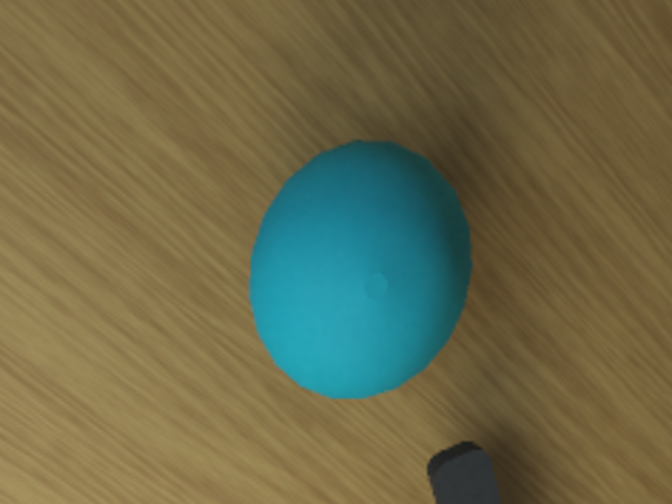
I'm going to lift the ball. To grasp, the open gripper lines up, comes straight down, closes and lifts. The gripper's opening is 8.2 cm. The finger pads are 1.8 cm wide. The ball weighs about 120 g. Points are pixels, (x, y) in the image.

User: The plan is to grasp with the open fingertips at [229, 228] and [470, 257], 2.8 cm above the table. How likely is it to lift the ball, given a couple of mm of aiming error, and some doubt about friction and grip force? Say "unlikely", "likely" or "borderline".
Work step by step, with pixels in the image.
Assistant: Way in: clear.
The fingers overlap it by 4.4 cm from their tips.
Width at the pads: 7.2 cm
Once gripped, the pads press on it head-on.
Weight: about 120 g
Center of mass: [357, 280], 1.0 cm horizontally from the middle of where it's gripped
The pads can hold that.
Answer: likely
